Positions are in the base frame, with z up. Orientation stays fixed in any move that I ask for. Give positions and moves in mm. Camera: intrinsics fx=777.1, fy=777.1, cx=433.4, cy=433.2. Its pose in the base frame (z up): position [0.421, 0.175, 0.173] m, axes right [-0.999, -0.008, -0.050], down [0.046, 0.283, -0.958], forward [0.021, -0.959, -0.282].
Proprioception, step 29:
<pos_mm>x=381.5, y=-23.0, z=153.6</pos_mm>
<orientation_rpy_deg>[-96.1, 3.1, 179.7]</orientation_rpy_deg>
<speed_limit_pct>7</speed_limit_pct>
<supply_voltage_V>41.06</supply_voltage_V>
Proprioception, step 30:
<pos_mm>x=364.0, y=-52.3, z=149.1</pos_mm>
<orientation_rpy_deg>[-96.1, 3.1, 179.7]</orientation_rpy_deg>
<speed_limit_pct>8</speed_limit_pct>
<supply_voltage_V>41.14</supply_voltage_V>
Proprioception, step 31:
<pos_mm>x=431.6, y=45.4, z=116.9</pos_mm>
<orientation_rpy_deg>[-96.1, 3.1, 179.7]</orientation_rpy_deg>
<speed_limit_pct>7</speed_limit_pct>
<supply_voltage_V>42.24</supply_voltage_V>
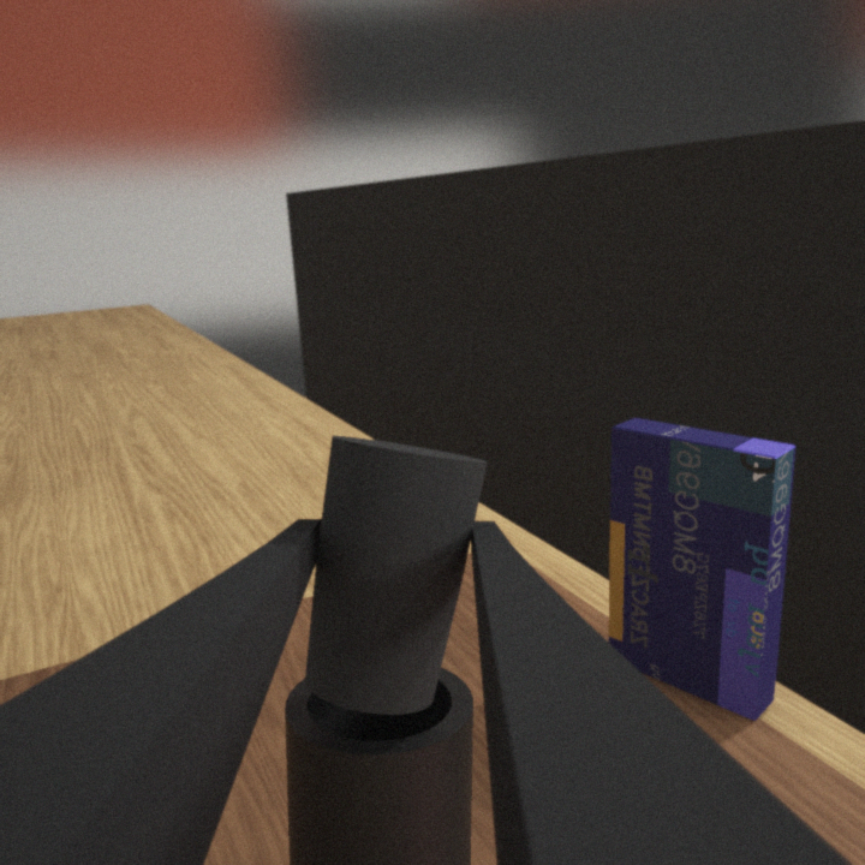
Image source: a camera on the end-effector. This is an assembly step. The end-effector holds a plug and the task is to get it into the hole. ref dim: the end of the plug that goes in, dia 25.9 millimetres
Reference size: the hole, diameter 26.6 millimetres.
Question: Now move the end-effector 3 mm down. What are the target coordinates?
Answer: x=431.6, y=45.4, z=113.9
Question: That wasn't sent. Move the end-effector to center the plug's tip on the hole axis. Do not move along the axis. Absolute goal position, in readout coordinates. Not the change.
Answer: x=430.2, y=39.9, z=116.2
